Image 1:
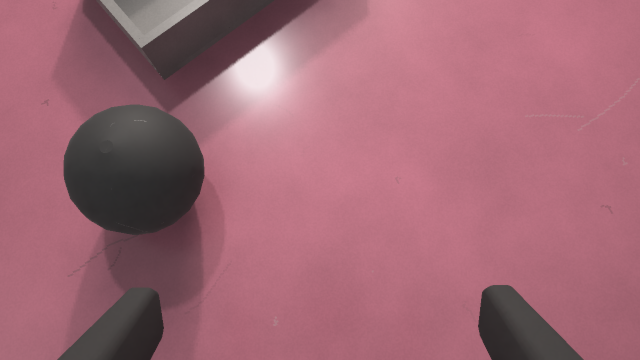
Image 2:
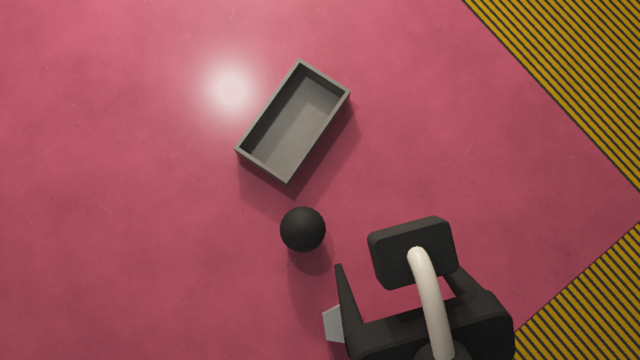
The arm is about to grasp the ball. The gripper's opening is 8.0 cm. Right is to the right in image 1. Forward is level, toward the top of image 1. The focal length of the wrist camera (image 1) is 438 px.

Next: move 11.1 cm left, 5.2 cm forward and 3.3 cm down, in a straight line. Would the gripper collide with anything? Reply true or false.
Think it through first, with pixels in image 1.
Path of the gripper's tip: [319, 310] to [16, 161]
Height above the table: 5.6 cm to 2.3 cm
After 9.8 cm, a finger hits the ball at [185, 182].
Answer: true

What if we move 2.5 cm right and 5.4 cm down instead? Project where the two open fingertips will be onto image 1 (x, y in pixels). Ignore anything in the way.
[282, 311] and [501, 309]
